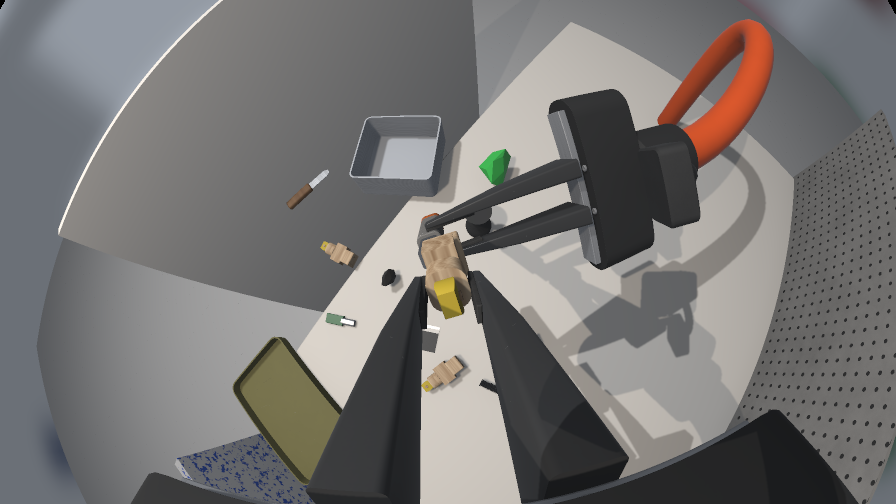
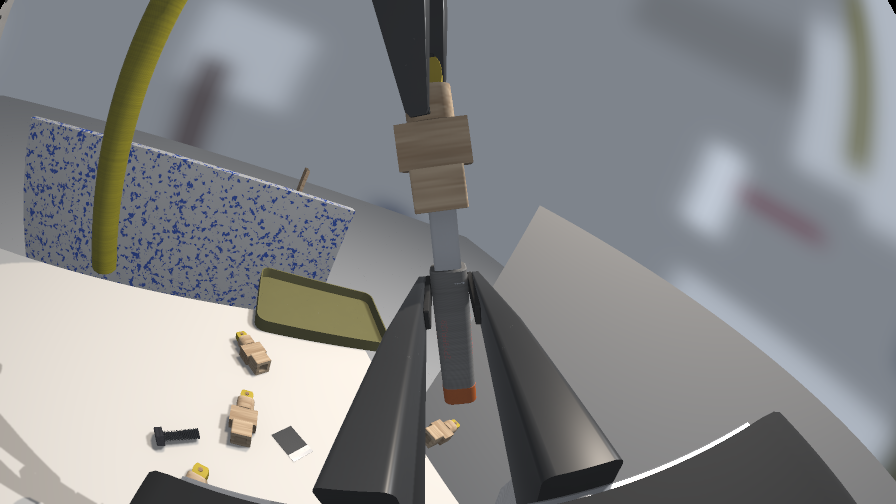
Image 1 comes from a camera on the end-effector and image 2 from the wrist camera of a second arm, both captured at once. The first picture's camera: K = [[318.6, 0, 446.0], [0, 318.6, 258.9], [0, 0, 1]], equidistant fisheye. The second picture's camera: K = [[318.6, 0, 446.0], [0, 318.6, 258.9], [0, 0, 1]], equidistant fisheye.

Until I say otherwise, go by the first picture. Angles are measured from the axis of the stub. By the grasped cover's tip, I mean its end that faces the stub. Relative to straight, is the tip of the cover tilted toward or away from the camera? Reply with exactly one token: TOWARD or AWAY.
TOWARD
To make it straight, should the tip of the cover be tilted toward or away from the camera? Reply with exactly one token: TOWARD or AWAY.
AWAY
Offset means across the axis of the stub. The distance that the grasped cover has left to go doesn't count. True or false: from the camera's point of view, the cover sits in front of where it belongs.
True
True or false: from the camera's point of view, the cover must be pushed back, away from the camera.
True
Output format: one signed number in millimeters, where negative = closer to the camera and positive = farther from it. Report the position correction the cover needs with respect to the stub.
3.3
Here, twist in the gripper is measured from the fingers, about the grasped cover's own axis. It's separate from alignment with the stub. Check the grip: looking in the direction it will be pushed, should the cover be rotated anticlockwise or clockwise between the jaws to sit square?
It should be rotated clockwise between the jaws.
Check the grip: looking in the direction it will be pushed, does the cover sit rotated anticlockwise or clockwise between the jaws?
It sits rotated anticlockwise between the jaws.
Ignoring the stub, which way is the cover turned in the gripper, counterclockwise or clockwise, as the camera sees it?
It's turned counterclockwise in the gripper.
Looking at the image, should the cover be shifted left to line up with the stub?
Yes
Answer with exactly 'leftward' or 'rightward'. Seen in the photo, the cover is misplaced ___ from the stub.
rightward
